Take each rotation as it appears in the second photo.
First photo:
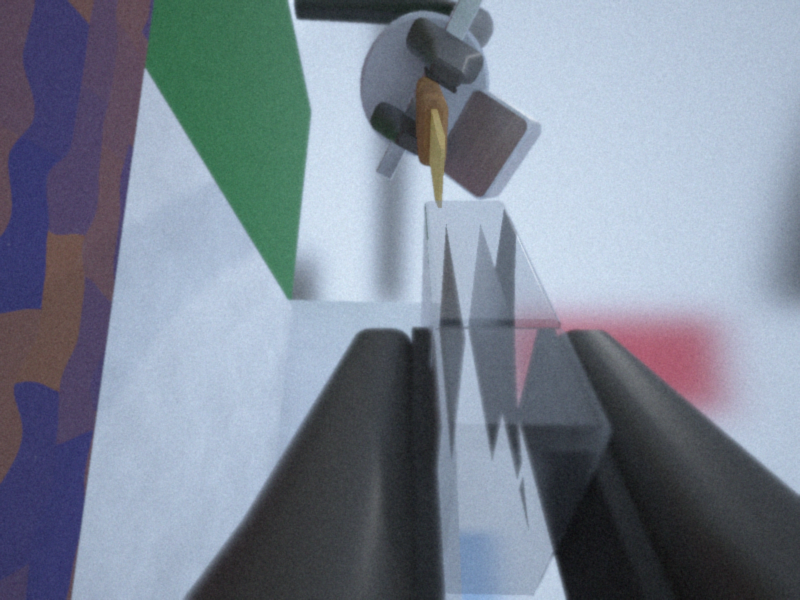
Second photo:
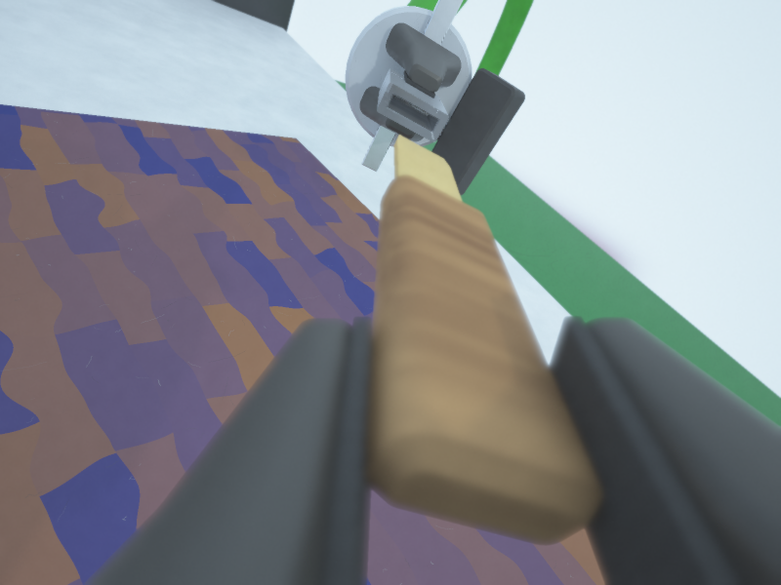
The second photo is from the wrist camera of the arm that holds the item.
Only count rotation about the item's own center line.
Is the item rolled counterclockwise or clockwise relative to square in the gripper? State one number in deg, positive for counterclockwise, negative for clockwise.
-28
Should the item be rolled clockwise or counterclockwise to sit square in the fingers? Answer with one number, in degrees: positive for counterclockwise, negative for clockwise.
+28
